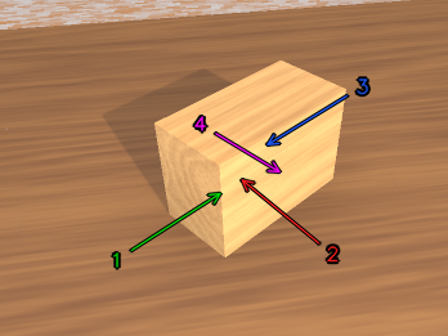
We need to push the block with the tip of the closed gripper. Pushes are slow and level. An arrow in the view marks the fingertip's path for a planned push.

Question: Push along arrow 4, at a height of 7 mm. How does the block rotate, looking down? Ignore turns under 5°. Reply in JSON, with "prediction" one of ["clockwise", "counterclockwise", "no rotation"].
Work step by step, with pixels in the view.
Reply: The push goes from [215, 133] to [279, 171].
In the view, it goes mostly right.
The center of mass is at [254, 154]. Projected to the push's height, it's at [254, 183].
The push's line passes above the center of mass.
Pushing right, above the center of mass, turns it clockwise.
Answer: {"prediction": "clockwise"}
